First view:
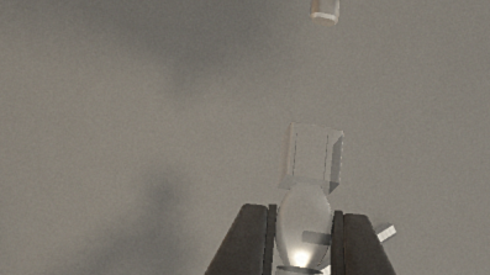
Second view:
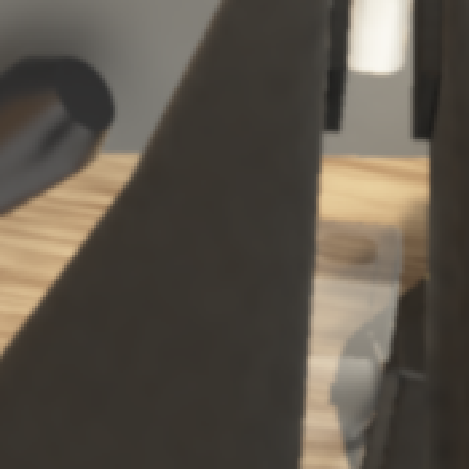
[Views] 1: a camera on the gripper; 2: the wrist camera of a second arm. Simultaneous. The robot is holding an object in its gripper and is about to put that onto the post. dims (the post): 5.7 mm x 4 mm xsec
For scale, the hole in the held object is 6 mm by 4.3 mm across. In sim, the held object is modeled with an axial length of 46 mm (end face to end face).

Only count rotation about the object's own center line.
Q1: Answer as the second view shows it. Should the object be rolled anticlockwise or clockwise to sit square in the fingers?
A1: clockwise
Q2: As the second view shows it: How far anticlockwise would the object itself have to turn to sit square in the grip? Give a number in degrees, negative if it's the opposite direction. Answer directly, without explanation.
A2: -10
